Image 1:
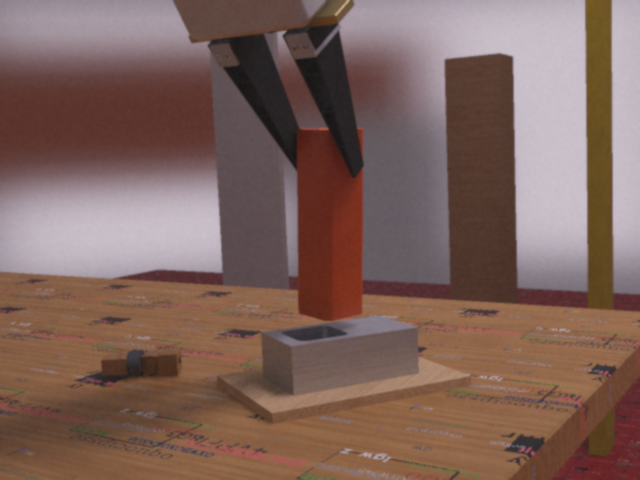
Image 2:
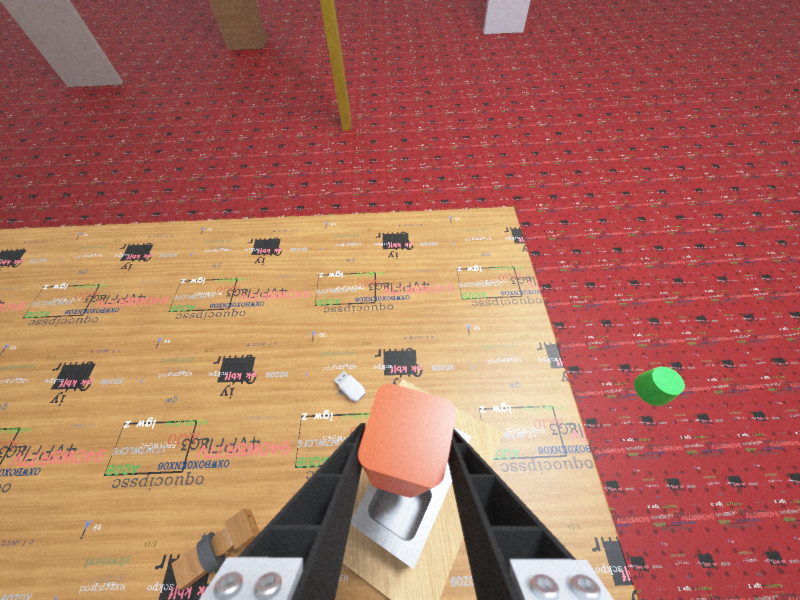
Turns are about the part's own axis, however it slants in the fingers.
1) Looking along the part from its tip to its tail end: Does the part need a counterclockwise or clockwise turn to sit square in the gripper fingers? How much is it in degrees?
clockwise, 15°
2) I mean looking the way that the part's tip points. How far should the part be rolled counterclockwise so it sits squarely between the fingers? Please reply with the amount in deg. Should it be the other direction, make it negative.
15
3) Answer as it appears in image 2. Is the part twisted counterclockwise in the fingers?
no
